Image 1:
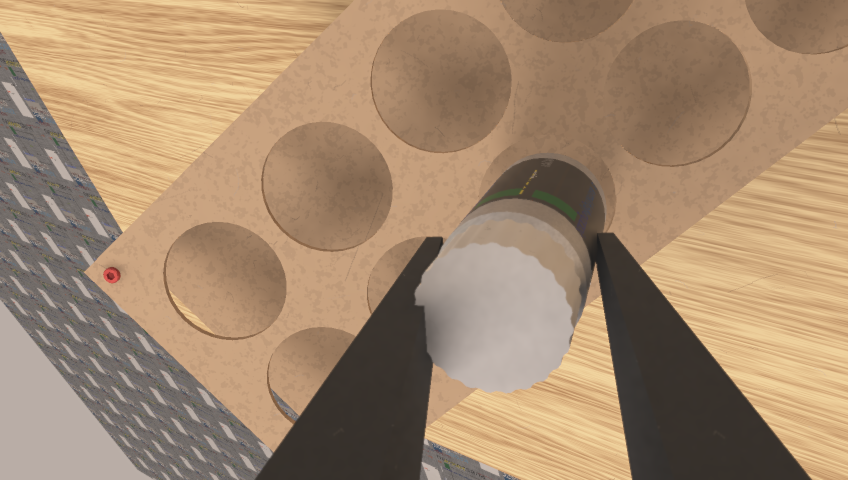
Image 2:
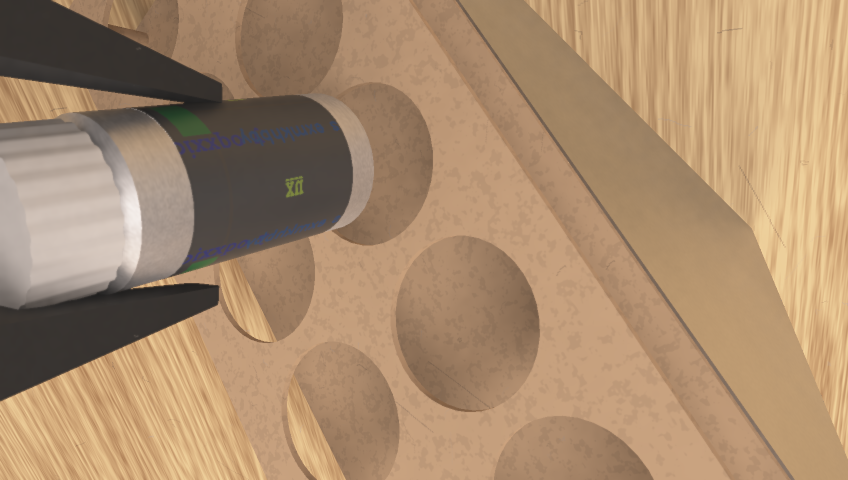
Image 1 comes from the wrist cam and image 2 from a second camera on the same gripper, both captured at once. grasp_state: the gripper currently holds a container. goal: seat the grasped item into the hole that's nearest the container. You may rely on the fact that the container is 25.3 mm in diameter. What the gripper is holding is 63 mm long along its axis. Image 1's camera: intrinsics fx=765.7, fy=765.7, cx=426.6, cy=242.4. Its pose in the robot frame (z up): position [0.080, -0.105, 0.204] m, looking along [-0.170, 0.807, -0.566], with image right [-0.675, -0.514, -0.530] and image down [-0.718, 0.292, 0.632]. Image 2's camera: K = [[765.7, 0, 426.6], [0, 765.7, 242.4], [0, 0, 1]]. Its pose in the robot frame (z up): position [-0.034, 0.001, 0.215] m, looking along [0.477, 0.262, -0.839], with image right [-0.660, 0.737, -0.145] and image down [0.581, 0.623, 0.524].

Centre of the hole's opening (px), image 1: (546, 202)
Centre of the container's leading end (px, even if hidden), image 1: (548, 207)
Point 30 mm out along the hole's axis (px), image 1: (554, 242)
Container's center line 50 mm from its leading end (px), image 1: (507, 287)
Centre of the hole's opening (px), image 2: (366, 164)
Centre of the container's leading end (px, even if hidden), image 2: (328, 161)
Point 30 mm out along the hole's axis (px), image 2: (250, 152)
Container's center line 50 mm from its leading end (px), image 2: (80, 206)
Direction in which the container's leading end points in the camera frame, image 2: [0.58, -0.21, 0.79]
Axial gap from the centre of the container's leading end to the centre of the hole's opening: 9.4 mm
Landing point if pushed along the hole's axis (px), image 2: (360, 164)
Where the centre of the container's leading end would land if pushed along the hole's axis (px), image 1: (546, 196)

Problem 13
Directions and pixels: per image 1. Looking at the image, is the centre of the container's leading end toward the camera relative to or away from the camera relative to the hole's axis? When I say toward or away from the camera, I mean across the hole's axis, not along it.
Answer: Toward

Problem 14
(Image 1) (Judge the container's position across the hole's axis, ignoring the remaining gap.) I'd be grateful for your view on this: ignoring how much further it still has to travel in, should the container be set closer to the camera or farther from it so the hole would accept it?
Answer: farther

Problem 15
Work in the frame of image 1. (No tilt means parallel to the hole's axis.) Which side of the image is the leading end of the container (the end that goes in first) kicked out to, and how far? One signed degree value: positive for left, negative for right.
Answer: -11°
